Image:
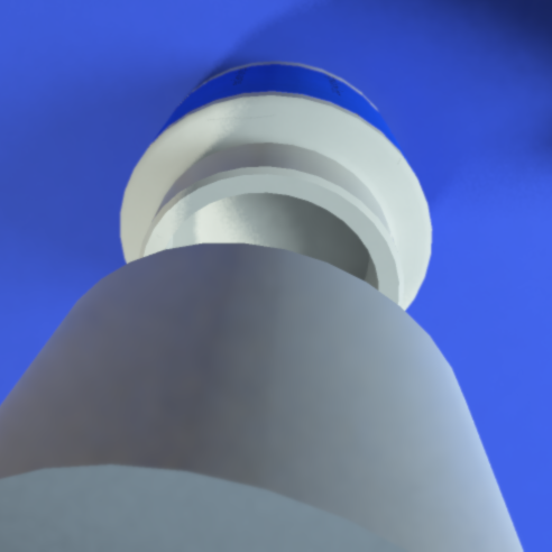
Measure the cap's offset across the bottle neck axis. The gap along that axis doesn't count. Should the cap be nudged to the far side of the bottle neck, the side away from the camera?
Yes
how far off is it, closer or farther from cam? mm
closer, 0.8 mm
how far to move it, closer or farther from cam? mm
farther, 0.8 mm
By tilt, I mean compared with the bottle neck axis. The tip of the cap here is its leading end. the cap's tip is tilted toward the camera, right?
no
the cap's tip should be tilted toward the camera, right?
yes
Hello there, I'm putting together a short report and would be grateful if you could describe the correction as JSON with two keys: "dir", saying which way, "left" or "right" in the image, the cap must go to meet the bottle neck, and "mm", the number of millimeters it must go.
{"dir": "right", "mm": 1.7}
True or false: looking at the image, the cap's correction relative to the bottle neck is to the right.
True
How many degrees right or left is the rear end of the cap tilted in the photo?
2° left.
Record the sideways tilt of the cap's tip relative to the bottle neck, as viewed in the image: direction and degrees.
Right, 2°
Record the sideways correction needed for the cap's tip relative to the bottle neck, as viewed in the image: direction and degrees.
Left, 2°
